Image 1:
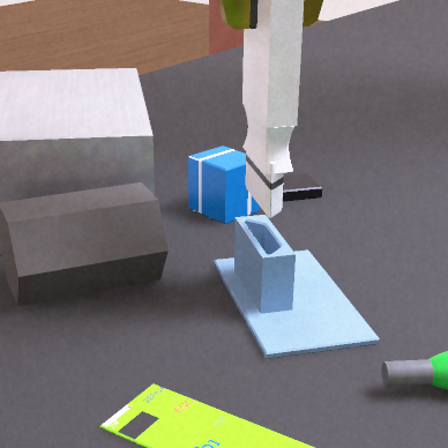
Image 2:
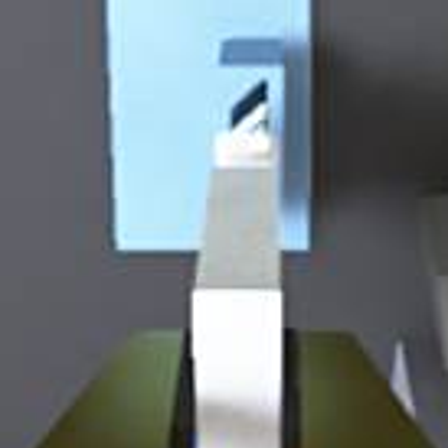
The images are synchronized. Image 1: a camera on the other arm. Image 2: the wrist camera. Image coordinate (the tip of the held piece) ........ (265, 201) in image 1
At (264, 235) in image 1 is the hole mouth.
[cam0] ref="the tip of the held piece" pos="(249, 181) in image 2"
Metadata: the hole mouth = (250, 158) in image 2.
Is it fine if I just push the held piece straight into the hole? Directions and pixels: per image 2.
Yes. It's lined up and straight, so slide it straight in.
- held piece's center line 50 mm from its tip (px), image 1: (271, 38)
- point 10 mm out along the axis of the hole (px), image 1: (265, 206)
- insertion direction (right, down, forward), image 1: [-0.01, 0.88, 0.48]
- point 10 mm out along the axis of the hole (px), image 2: (249, 178)
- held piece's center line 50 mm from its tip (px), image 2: (242, 322)
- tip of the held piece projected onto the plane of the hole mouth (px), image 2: (250, 158)
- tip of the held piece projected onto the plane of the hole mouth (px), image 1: (264, 235)
